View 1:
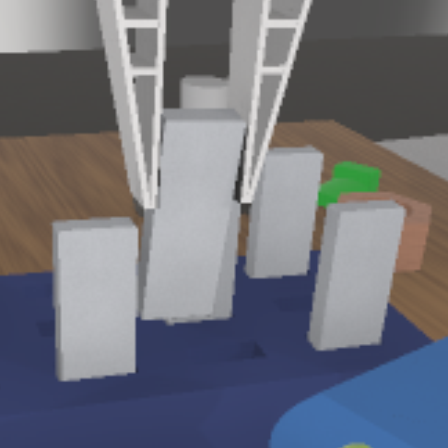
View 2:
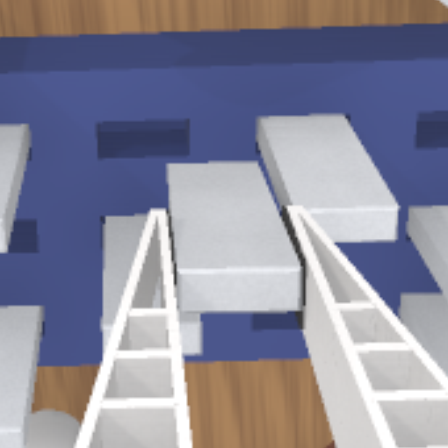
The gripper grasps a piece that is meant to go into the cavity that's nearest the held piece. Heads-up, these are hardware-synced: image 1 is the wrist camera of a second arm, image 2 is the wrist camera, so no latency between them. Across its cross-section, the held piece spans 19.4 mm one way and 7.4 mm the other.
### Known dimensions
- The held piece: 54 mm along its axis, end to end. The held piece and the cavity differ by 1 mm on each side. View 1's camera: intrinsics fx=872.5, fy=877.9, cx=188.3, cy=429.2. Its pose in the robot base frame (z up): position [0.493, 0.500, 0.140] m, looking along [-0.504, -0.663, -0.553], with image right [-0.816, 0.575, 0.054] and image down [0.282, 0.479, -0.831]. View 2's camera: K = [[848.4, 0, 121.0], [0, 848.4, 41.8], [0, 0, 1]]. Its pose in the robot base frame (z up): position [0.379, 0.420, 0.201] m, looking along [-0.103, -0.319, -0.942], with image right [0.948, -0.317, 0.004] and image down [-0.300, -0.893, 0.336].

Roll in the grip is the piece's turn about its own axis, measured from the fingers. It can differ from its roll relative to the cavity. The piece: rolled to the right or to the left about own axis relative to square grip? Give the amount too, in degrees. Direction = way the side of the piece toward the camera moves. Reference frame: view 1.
0 deg
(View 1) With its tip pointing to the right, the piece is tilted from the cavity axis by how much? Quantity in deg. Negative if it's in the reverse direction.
-5
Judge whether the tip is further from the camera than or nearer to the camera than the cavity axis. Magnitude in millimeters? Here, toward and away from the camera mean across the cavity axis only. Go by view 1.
nearer, 1.6 mm
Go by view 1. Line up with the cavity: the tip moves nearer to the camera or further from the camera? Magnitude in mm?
further, 1.6 mm
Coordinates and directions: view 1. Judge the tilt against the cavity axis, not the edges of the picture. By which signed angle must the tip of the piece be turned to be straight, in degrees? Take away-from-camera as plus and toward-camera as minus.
-9°
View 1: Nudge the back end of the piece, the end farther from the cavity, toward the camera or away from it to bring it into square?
Away from it
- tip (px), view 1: (172, 311)
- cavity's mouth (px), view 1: (225, 352)
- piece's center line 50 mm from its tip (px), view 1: (198, 130)
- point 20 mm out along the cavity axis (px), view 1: (231, 285)
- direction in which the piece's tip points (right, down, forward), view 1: [-0.13, 0.73, 0.67]
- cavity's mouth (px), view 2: (143, 139)
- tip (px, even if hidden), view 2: (212, 178)
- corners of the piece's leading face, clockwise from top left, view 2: (170, 165), (254, 163), (254, 191), (170, 192)
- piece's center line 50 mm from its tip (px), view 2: (236, 281)
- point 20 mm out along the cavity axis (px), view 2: (145, 181)
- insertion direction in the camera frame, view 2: [0.00, -0.34, 0.94]
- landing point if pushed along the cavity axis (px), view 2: (206, 152)
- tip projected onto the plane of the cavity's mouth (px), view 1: (170, 351)
